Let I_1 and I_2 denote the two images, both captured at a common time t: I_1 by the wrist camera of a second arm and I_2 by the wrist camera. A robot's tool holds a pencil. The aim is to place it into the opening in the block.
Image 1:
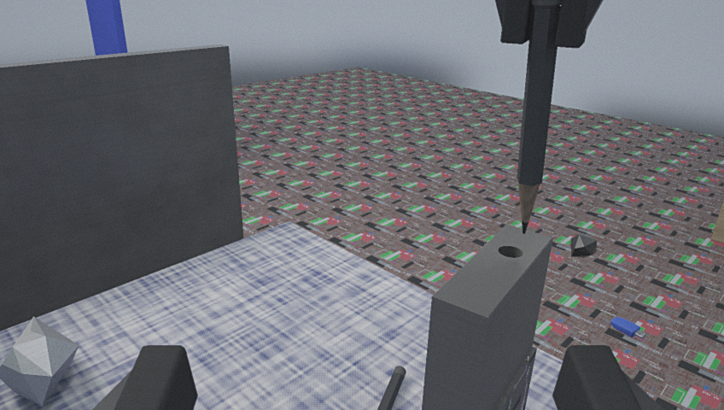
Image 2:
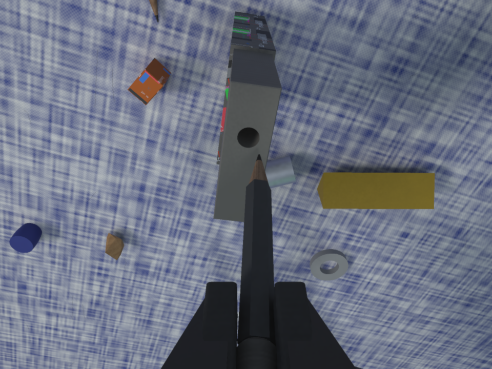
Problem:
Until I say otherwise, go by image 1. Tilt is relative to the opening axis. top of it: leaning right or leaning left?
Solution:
left

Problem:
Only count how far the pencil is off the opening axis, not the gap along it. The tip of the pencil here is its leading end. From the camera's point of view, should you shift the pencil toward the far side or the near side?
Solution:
The far side

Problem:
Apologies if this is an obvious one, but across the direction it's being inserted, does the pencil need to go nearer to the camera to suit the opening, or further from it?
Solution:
further

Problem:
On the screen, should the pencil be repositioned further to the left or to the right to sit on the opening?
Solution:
It should be repositioned further to the left.

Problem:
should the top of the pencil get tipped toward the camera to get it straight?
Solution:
no

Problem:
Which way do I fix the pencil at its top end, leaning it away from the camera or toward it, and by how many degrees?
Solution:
Away from the camera, 5°
